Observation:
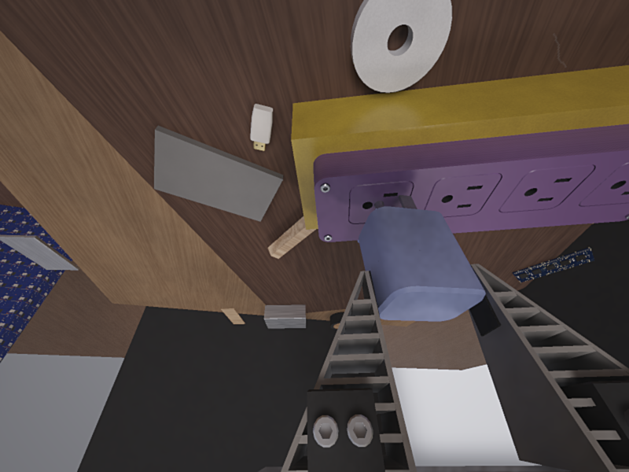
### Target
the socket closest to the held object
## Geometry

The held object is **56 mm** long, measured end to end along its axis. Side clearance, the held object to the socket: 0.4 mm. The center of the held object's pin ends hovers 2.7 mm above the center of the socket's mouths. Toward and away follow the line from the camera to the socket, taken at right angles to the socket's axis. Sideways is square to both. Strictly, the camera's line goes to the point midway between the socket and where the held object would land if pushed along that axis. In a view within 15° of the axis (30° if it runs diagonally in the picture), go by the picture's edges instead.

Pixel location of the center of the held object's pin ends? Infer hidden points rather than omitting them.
(389, 204)

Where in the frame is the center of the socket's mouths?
(378, 204)

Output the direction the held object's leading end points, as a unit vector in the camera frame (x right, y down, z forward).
[-0.03, -0.76, 0.65]

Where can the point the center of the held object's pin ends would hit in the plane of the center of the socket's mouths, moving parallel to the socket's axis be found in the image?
(388, 201)

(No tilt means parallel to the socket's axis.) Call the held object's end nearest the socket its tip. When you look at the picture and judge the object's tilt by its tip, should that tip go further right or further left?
The tip should go further right.

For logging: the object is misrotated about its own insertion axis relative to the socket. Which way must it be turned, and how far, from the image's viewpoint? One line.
counterclockwise 15 degrees

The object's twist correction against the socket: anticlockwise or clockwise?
The twist correction is anticlockwise.
